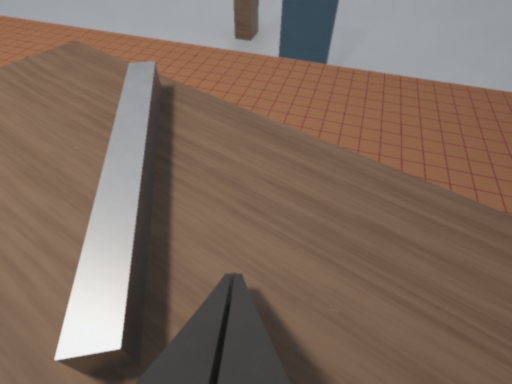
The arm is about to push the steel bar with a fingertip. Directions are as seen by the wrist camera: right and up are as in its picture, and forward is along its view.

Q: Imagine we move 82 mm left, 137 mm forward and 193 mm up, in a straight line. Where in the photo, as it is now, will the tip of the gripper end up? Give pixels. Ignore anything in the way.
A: [162, 46]

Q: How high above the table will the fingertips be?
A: 37 mm

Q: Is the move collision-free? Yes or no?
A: Yes
